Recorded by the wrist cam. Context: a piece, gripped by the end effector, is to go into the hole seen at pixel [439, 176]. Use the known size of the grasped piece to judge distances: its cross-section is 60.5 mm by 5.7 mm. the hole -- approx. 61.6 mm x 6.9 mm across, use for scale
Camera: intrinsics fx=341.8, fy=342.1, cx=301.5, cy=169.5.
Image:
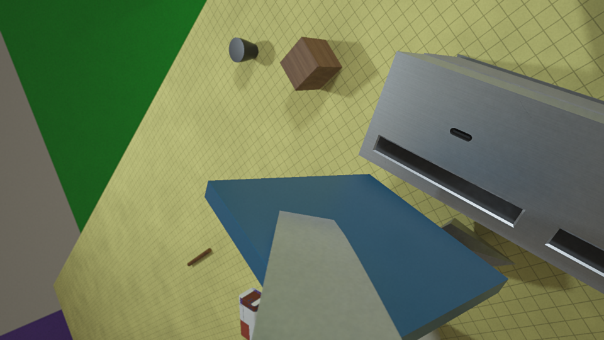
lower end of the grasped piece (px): (424, 223)
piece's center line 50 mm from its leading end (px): (319, 246)
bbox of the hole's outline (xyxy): [374, 136, 522, 225]
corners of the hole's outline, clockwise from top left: (379, 136), (522, 210), (512, 225), (374, 149)
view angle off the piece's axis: 33°
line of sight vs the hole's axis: 23°
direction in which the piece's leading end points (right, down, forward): [0.78, -0.02, 0.63]
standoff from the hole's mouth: 24.3 mm
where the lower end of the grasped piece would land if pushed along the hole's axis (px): (446, 205)

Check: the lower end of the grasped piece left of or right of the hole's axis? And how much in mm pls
right, 4.3 mm

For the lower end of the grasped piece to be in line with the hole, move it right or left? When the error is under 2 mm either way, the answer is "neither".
left

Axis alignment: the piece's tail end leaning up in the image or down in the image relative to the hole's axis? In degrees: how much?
up, 9°

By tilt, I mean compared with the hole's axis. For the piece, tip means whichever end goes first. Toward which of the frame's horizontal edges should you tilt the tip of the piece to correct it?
Toward the top edge

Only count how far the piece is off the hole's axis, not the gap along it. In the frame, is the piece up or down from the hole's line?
It's down from the line in the frame.

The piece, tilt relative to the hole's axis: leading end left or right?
right
